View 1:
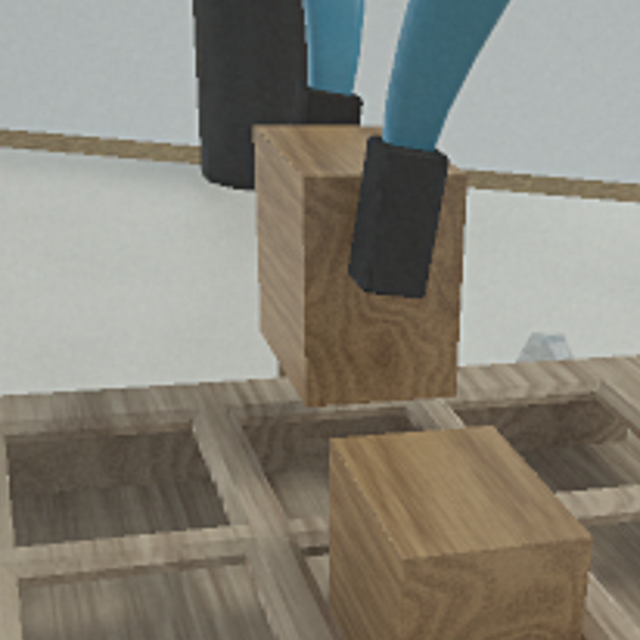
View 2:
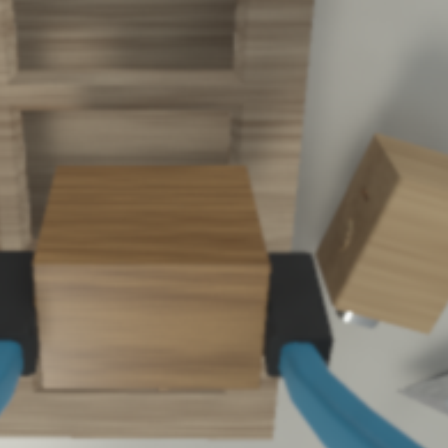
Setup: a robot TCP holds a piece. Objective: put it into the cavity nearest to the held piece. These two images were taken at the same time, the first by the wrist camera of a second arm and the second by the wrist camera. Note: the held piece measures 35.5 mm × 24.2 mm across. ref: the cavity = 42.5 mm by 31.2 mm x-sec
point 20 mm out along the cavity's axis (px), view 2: (123, 232)
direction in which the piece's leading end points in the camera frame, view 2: [0.02, -0.45, 0.89]
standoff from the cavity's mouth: 13.2 mm
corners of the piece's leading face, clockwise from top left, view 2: (56, 164), (246, 165), (239, 273), (63, 272)
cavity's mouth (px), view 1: (352, 449)
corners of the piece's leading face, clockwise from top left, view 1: (260, 332), (393, 325), (456, 397), (305, 408)
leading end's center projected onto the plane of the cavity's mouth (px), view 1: (352, 437)

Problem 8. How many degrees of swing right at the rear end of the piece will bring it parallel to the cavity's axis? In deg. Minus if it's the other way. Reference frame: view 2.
0
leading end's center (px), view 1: (353, 363)
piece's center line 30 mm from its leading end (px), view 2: (151, 314)
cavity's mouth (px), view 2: (126, 183)
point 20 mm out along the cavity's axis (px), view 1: (353, 334)

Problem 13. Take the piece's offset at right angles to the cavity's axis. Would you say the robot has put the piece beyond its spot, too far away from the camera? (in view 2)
Yes

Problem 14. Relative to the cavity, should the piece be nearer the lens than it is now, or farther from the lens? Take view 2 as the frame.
Nearer
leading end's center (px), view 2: (151, 220)
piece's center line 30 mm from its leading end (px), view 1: (354, 175)
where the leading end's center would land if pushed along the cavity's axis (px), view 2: (151, 189)

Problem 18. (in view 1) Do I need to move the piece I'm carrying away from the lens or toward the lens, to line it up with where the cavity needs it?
I need to move it toward the lens.
